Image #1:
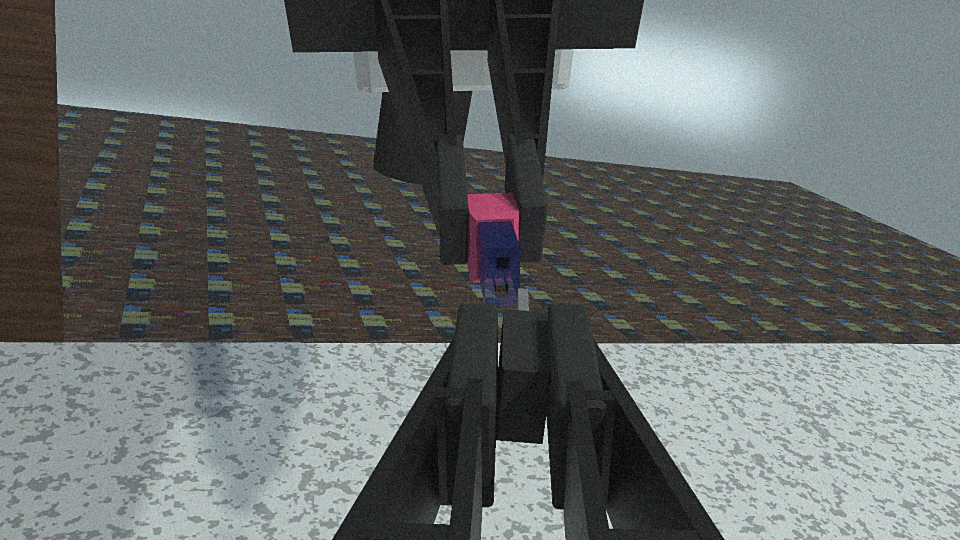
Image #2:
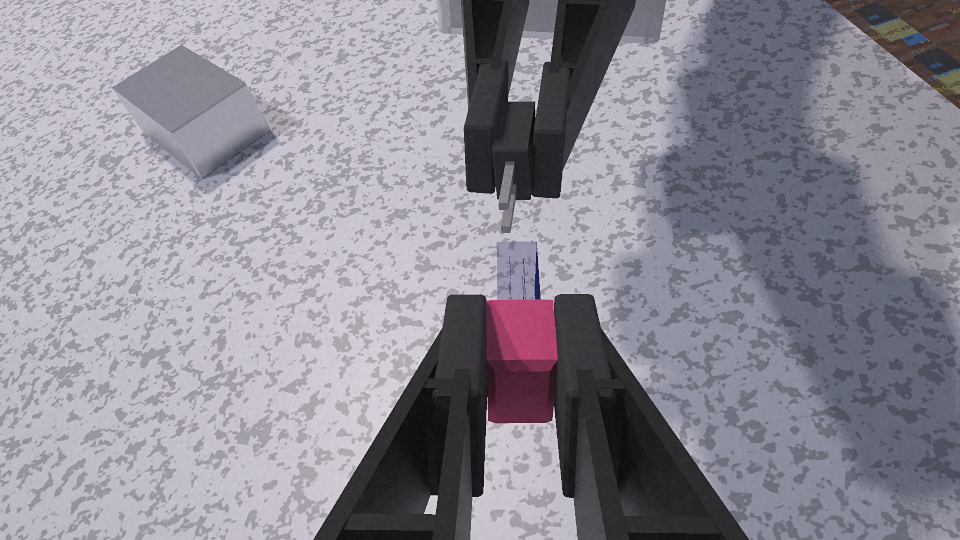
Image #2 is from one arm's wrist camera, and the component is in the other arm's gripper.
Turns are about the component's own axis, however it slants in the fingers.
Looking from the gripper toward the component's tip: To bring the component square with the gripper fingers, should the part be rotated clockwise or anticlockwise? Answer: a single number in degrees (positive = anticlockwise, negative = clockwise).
4

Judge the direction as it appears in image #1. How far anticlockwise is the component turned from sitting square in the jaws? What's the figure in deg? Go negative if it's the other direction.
-4

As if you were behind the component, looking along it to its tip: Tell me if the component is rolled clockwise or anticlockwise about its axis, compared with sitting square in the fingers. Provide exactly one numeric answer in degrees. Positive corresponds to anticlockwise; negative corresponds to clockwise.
-4

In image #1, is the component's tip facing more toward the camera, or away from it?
Away
